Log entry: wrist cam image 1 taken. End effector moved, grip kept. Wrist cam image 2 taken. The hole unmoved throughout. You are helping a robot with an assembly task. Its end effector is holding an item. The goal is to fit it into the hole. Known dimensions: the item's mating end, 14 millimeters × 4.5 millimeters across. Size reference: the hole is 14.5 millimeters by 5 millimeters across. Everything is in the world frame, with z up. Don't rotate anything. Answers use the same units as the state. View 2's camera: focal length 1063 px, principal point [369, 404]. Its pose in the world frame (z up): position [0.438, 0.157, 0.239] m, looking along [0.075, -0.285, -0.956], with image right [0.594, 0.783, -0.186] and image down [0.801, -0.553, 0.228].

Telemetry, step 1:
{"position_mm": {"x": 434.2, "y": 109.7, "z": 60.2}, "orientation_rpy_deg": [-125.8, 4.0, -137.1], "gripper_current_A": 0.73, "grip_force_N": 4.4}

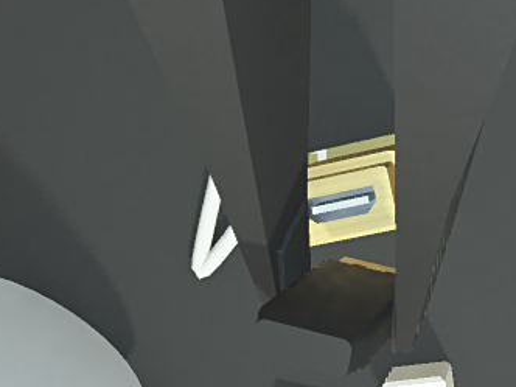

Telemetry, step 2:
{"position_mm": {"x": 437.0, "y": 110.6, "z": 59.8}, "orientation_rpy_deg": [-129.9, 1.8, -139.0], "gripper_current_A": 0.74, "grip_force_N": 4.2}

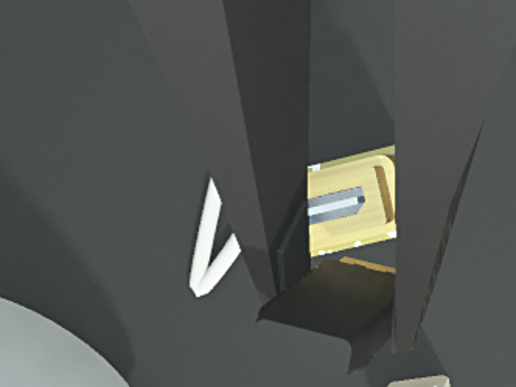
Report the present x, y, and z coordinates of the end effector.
{"x": 437.0, "y": 110.6, "z": 59.8}
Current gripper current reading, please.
0.74 A
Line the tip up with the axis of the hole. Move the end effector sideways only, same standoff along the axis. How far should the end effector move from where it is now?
{"x": -16.3, "y": -0.7, "z": 0.0}
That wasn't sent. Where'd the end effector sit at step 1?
{"x": 434.2, "y": 109.7, "z": 60.2}
